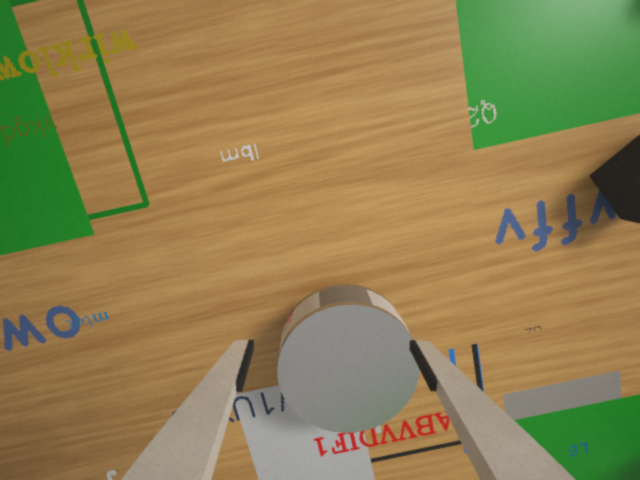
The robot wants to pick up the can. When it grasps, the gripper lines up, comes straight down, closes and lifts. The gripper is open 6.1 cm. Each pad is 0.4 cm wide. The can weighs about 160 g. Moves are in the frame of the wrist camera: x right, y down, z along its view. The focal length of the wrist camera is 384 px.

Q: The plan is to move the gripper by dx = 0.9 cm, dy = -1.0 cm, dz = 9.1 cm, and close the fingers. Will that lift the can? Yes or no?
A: No
